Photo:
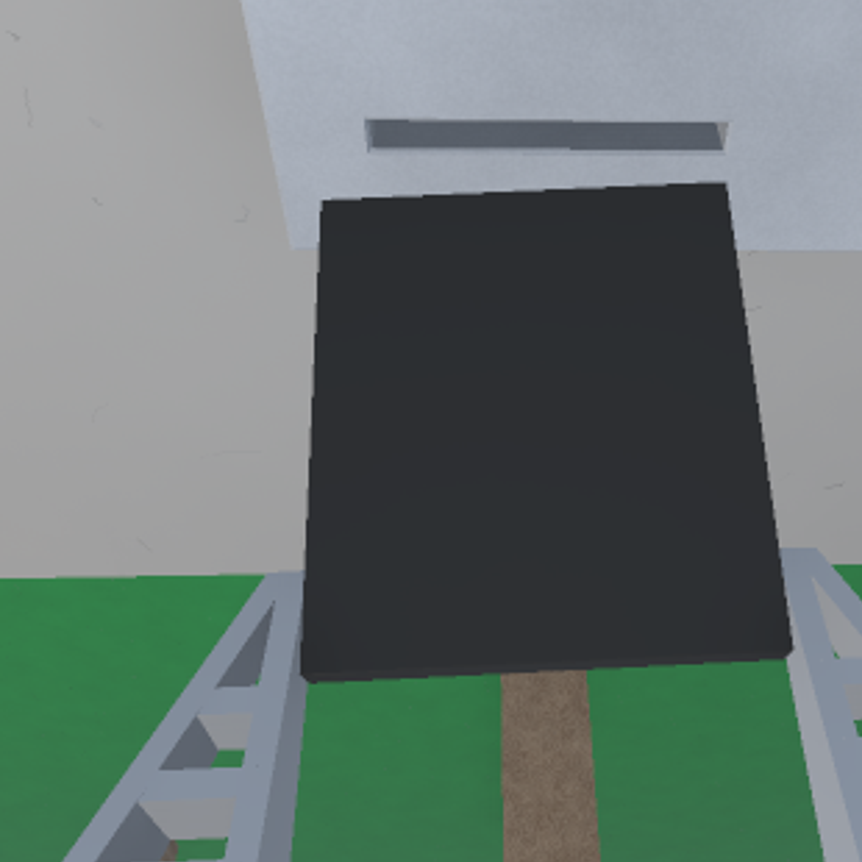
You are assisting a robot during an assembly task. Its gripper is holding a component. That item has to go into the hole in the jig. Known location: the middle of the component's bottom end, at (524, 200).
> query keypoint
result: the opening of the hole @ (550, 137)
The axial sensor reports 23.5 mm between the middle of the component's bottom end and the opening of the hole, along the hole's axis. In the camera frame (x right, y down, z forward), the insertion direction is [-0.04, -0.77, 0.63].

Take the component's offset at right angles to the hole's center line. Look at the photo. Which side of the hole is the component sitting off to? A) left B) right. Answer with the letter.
A
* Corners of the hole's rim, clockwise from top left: (368, 122), (729, 125), (724, 152), (371, 150)
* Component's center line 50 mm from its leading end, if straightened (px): (535, 456)
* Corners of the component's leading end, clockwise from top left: (321, 199), (726, 180), (721, 201), (327, 219)
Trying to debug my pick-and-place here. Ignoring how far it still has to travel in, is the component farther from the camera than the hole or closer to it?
Closer
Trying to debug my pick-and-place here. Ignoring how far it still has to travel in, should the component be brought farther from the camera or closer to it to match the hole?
Farther
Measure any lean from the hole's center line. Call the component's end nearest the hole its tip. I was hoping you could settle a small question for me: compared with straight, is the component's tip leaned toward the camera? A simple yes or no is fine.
Yes
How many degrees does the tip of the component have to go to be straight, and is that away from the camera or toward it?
17°, away from the camera
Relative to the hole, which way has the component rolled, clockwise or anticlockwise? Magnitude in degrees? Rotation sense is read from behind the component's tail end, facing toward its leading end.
Anticlockwise, 3°
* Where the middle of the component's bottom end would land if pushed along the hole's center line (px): (520, 115)
